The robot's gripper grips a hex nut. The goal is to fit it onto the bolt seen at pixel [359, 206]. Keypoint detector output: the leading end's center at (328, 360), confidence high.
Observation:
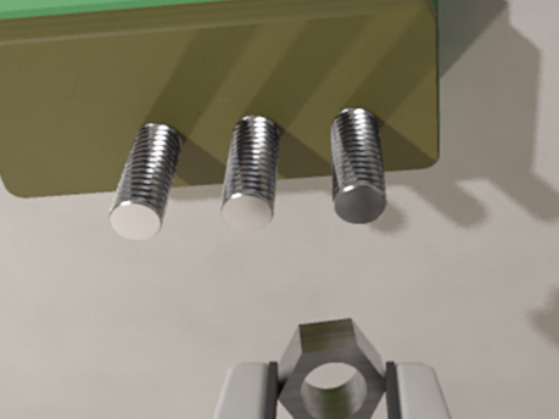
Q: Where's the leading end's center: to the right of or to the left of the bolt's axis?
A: Left
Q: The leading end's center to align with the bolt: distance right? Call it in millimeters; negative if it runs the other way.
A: +6.5
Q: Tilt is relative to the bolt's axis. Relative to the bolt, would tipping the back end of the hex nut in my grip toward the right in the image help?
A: No
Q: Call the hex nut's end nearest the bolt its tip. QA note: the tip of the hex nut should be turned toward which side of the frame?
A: Right
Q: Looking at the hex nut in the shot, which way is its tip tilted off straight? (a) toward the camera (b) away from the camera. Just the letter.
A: b
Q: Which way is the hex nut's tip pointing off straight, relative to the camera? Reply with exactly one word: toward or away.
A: away
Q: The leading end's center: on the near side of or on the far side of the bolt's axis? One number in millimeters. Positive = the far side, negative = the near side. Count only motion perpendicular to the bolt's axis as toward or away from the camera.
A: +20.9
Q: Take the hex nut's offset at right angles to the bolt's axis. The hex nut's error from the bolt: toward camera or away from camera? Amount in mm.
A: Away from camera, 20.9 mm.
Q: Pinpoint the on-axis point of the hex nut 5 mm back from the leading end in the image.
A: (331, 378)
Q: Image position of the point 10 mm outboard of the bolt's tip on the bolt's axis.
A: (362, 248)
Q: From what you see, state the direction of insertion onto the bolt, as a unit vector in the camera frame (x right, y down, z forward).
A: [0.00, -0.53, 0.85]
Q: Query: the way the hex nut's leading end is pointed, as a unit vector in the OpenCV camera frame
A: [-0.10, -0.21, 0.97]
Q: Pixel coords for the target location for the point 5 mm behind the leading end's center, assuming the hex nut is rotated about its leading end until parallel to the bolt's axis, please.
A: (328, 386)
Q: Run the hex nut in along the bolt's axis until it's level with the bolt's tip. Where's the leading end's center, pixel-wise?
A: (327, 286)
